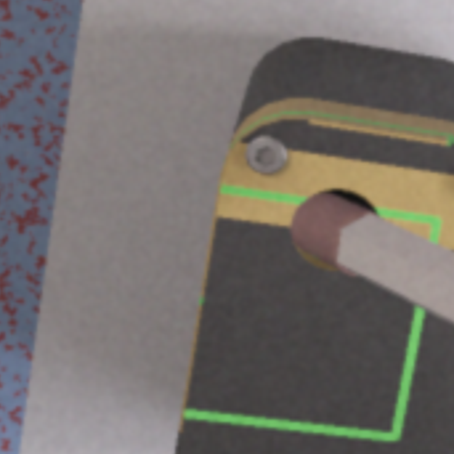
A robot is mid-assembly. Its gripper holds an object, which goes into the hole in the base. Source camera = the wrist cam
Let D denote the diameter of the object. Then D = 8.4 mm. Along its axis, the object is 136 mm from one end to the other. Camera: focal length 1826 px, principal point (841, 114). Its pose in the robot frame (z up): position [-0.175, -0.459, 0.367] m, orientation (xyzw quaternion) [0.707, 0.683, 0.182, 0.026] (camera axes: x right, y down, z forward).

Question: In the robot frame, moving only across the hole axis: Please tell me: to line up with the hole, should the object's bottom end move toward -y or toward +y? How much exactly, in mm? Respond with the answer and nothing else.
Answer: +y, 2 mm
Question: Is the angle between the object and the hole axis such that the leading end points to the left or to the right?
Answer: left
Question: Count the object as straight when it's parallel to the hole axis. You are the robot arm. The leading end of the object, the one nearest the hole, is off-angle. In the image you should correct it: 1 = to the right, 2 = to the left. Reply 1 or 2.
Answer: 1
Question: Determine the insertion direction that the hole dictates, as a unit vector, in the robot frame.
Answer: [0.00, 0.00, -1.00]
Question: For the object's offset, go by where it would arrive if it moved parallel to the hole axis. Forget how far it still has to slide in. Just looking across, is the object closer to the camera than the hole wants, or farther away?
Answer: closer
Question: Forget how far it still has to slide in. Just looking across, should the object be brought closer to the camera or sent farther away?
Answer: farther away
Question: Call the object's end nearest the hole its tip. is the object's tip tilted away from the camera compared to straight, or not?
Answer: yes
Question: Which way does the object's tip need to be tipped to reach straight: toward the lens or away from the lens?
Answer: Toward the lens, by 8.8°.
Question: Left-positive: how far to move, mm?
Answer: -3 mm
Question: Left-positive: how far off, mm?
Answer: 3 mm
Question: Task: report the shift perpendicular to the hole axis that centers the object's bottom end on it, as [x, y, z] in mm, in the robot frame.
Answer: [5.0, 1.8, 0.0]
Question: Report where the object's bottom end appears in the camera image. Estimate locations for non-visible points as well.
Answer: (317, 222)
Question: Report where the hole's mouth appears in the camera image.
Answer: (337, 229)
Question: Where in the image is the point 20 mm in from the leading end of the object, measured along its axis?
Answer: (389, 257)
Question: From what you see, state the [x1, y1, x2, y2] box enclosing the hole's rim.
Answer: [291, 188, 382, 270]
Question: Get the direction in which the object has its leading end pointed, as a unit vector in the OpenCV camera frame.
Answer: [-0.66, -0.17, 0.73]
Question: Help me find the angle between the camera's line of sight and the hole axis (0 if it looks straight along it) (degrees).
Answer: 20.2 degrees
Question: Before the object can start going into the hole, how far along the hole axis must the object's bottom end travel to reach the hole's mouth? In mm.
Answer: 10 mm
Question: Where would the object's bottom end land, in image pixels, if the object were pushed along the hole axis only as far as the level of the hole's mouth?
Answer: (320, 196)
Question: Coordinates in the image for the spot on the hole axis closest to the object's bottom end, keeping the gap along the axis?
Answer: (334, 256)
